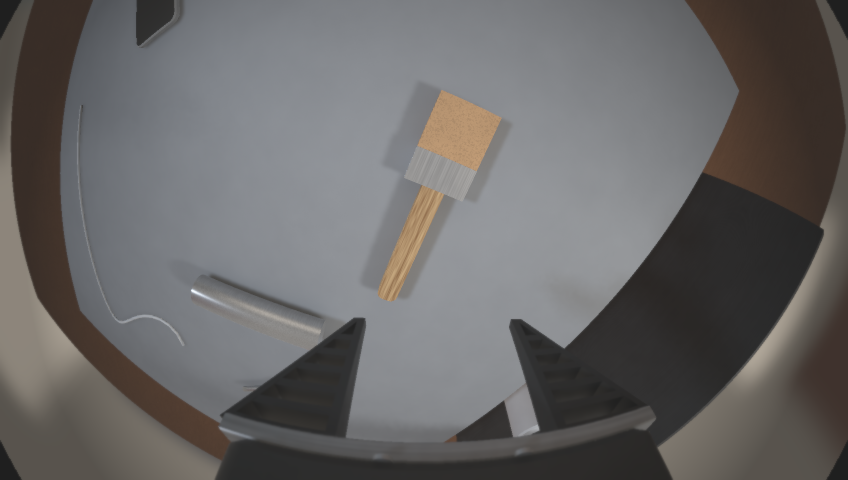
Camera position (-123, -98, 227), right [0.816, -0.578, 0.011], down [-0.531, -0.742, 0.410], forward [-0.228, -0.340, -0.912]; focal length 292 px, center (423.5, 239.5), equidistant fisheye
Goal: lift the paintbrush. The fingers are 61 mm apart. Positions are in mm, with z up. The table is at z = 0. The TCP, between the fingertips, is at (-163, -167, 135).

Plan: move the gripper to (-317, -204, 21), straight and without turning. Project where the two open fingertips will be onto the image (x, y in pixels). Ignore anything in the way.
(297, 334) and (354, 340)

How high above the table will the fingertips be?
21 mm

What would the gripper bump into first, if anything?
The steel rod

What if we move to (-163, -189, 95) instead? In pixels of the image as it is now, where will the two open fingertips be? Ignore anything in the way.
(402, 300) and (508, 300)

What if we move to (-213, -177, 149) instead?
(300, 394) and (427, 404)

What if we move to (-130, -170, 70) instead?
(430, 226) and (529, 230)

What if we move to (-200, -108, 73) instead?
(277, 214) and (374, 215)

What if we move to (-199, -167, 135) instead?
(310, 352) and (439, 359)

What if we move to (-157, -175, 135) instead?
(389, 327) and (529, 326)

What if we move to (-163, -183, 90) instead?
(396, 289) and (502, 290)

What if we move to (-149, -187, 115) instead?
(420, 309) and (539, 308)
